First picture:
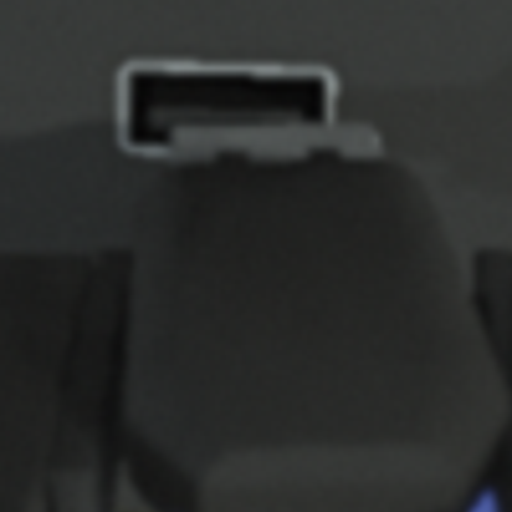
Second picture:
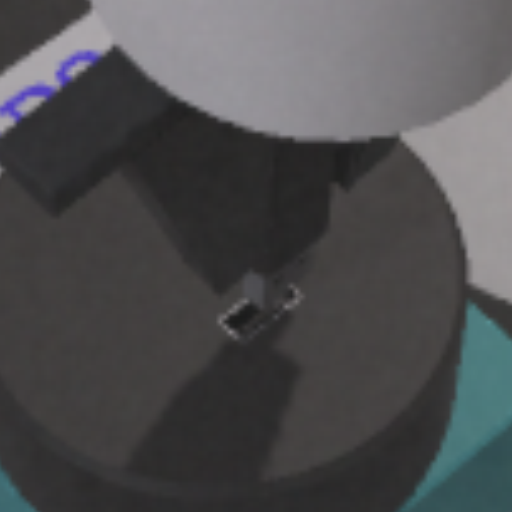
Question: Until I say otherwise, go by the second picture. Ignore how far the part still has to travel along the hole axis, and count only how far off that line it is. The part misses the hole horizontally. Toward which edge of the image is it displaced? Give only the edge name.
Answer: right
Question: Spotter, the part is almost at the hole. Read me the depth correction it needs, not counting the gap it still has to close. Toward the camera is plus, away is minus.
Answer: +1.1 mm
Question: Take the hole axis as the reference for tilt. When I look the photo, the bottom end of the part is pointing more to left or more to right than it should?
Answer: left
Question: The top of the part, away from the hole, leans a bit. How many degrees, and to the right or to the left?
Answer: 2° to the right
